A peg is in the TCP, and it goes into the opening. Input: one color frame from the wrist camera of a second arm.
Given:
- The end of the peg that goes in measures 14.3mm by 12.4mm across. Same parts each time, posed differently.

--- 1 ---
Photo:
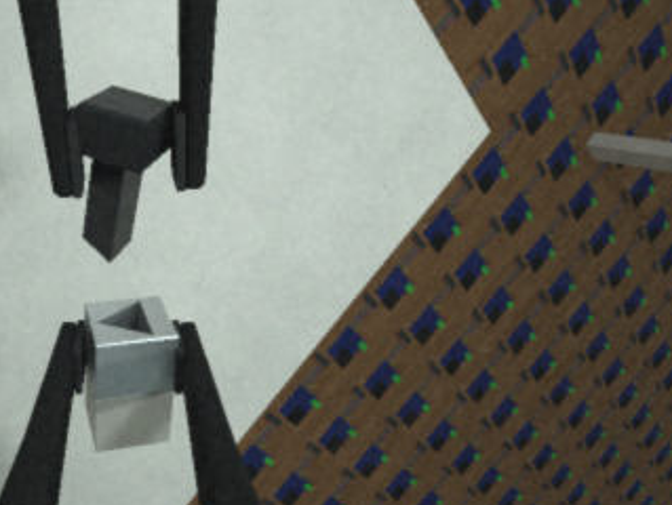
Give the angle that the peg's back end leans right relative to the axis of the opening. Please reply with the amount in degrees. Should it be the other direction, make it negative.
7
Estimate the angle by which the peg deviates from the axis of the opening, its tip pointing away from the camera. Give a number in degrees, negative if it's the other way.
3
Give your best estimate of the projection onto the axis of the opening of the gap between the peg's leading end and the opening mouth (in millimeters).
22

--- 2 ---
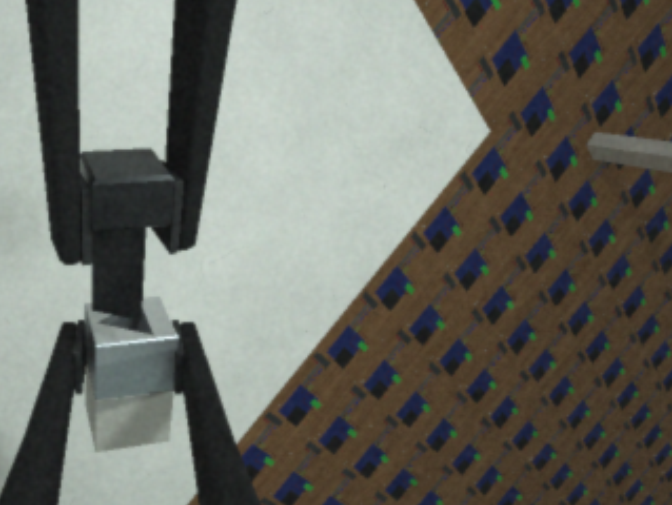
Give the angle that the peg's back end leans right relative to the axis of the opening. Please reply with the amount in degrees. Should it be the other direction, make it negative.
0
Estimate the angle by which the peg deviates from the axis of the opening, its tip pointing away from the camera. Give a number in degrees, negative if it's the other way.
0
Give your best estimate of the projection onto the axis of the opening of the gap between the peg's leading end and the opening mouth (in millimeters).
11

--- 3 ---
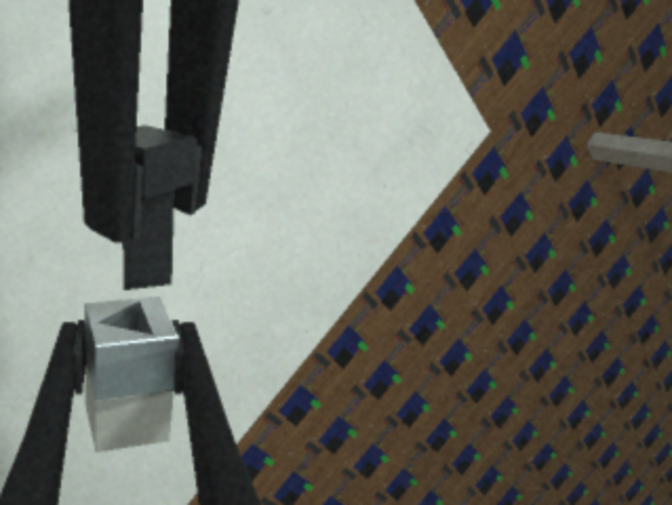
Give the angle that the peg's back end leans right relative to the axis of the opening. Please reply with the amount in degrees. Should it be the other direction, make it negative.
-2
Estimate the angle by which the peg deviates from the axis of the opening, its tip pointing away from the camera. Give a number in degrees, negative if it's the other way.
-5
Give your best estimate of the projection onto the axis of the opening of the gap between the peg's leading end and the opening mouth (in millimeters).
13

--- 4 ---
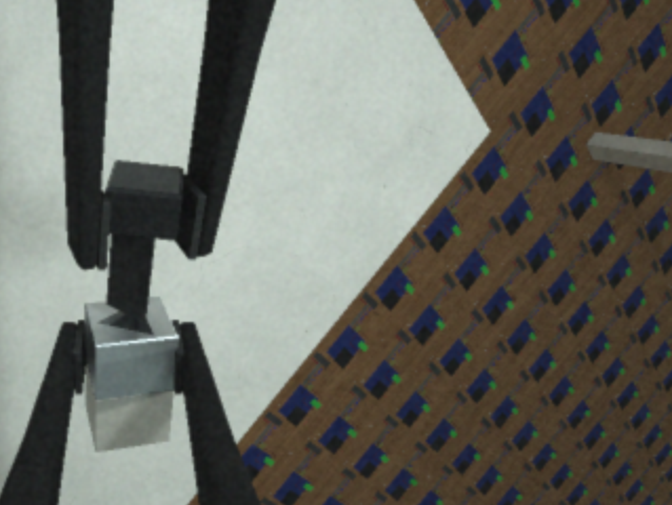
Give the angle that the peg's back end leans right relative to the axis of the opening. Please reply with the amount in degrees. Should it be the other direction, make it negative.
3
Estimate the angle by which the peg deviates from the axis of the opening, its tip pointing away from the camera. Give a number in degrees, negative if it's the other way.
1
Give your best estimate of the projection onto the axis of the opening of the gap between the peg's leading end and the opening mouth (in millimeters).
3

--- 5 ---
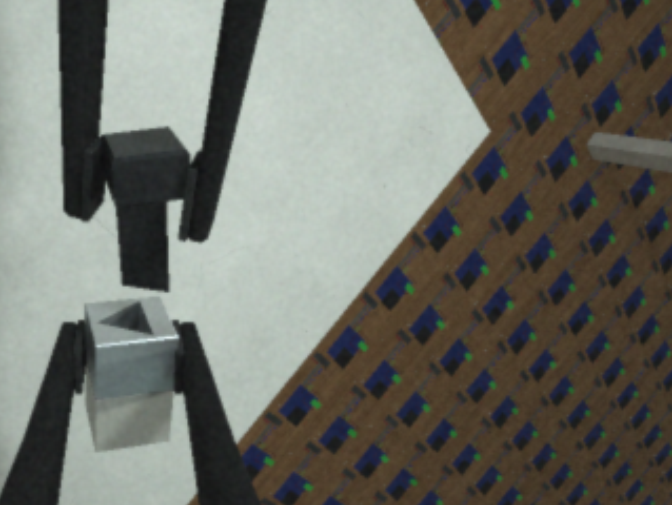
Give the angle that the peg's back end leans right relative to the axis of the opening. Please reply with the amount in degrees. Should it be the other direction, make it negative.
-5
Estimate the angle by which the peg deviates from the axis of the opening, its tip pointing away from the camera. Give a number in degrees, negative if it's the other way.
1
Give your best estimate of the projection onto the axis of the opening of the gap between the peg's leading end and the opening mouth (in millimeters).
13

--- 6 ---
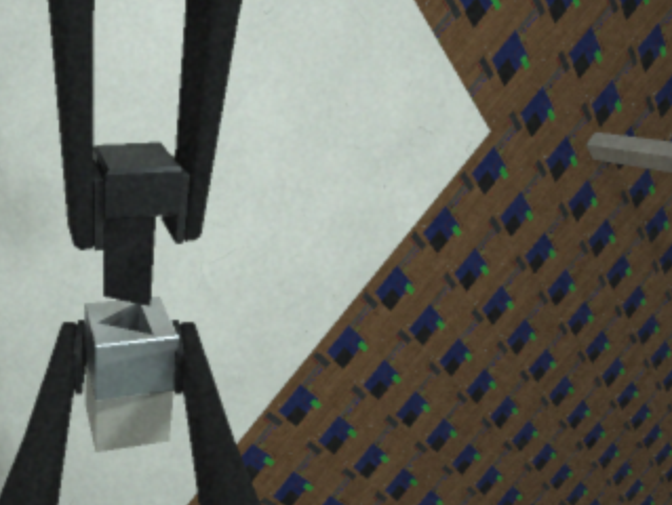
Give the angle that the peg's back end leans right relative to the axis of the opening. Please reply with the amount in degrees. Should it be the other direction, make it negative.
0
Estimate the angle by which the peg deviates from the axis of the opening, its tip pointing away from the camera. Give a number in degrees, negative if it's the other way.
0
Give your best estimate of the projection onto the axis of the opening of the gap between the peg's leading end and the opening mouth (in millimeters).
9

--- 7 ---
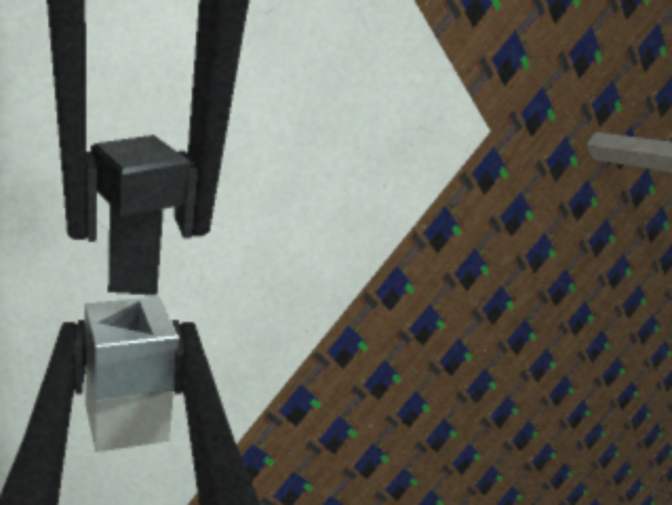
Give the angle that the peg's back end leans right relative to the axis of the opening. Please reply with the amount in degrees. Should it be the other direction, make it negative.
0
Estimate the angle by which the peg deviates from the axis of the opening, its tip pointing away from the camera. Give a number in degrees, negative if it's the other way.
2
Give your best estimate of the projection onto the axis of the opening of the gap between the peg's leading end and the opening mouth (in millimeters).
10

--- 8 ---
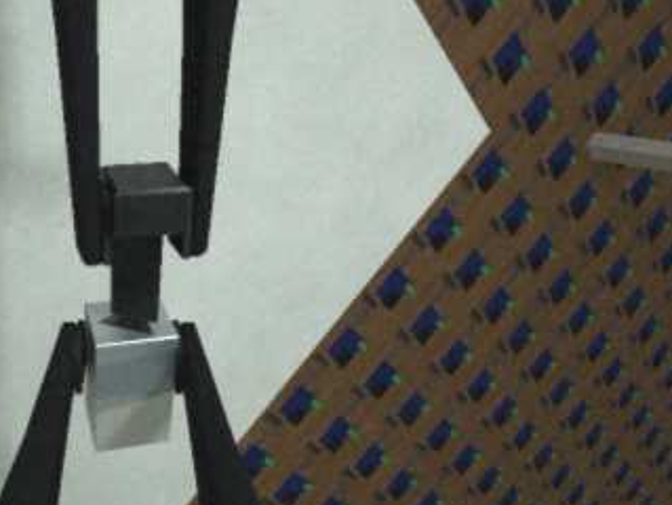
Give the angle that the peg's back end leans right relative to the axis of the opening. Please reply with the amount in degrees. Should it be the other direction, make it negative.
0
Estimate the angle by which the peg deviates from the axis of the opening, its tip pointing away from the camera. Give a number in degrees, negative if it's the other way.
0
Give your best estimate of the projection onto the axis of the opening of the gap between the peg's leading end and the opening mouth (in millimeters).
3
